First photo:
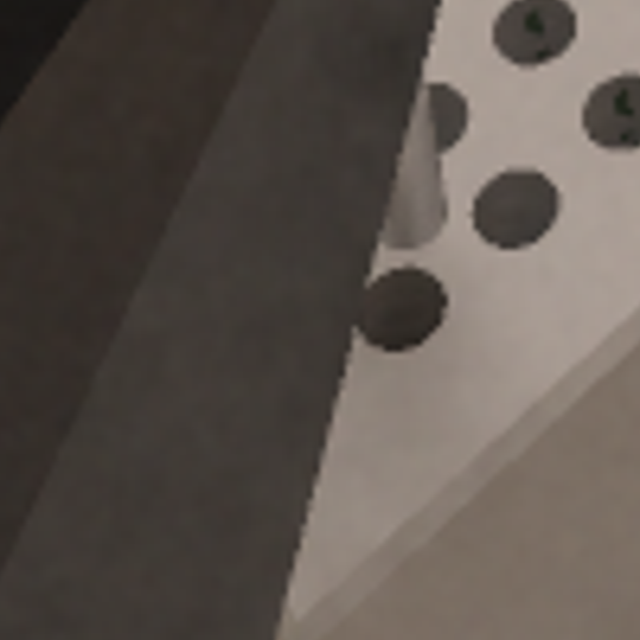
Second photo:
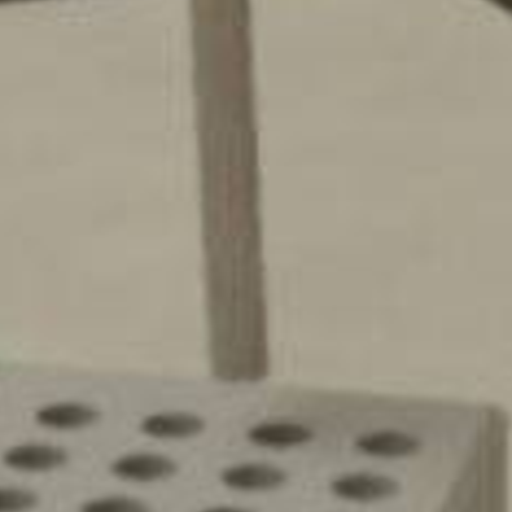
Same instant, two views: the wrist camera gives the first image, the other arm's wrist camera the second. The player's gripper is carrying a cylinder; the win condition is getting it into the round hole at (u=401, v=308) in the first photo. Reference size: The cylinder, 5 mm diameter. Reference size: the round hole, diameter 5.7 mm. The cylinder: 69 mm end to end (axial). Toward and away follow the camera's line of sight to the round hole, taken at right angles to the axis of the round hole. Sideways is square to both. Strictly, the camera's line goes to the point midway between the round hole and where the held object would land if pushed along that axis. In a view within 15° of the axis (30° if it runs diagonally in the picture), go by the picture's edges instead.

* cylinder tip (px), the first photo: [408, 213]
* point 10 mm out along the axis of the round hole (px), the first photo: [374, 232]
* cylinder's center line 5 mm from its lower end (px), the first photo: [400, 174]
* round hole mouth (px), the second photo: [280, 434]
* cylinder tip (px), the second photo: [239, 374]
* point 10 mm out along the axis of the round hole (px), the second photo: [279, 323]
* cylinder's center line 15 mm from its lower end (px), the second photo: [230, 200]
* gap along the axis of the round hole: 5.9 mm
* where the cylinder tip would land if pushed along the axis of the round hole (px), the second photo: [240, 439]
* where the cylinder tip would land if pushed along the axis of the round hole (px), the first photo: [423, 258]
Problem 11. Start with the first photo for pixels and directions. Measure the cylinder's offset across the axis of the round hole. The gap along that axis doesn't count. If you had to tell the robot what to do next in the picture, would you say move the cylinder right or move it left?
I'd say move it left.
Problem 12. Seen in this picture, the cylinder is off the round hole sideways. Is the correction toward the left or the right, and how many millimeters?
Toward the left, 2.2 mm
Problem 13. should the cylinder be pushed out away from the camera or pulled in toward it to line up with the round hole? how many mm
pulled in toward the camera, 2.7 mm
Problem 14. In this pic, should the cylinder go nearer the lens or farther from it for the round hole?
Nearer
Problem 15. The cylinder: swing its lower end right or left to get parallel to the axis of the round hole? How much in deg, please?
4° right
